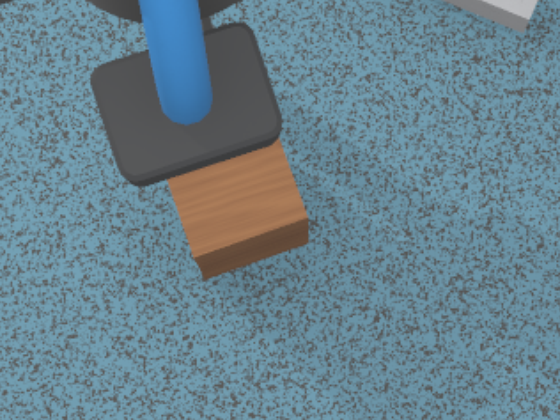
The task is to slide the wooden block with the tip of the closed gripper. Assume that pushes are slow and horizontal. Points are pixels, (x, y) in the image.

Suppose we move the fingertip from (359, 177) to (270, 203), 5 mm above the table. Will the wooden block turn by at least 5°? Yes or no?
No
